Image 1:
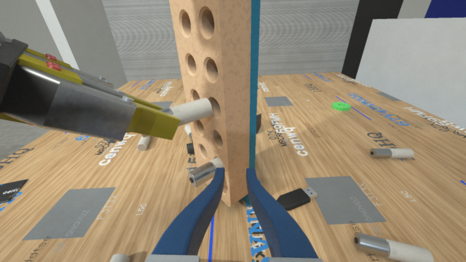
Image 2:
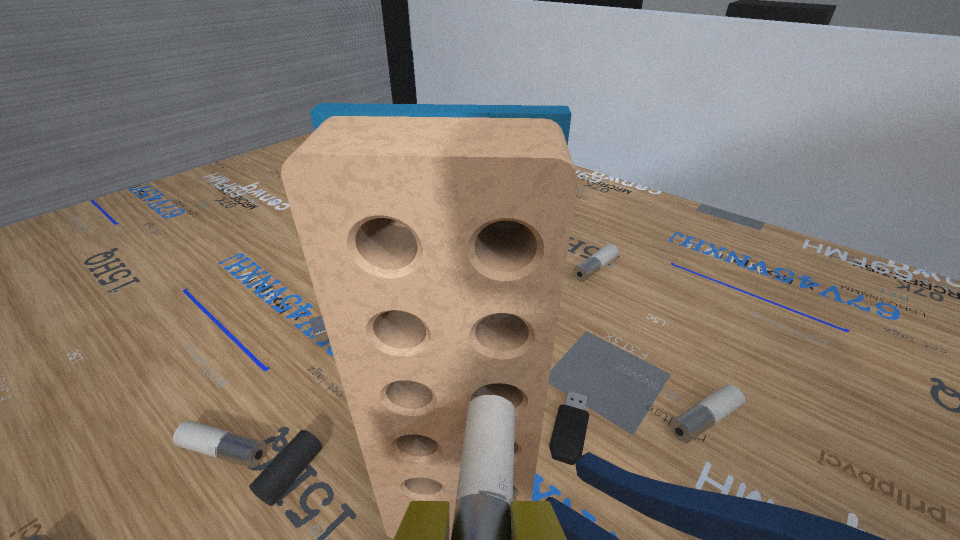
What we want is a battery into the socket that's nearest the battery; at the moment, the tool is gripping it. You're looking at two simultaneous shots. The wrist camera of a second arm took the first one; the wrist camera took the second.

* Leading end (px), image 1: [207, 106]
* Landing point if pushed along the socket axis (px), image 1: [211, 105]
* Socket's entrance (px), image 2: [499, 401]
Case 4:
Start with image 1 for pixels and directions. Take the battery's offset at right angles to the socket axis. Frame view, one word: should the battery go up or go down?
down
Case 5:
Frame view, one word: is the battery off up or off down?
up
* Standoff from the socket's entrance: 4 mm
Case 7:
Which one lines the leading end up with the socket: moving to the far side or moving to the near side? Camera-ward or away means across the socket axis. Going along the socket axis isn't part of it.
Near side
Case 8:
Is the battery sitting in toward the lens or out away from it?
out
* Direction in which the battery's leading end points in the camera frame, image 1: [0.80, -0.32, 0.50]
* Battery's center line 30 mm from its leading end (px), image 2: [483, 510]
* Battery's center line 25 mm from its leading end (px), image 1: [176, 116]
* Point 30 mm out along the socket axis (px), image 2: [498, 499]
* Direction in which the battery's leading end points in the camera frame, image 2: [0.09, -0.60, 0.80]
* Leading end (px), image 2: [491, 408]
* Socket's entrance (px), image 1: [213, 108]
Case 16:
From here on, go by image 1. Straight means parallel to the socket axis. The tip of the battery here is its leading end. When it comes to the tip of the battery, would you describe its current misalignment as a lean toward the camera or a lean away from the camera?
Toward
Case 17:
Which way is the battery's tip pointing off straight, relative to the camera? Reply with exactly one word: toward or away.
toward
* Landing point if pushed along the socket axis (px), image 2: [491, 398]
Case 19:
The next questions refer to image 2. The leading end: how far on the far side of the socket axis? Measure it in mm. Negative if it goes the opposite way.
-2
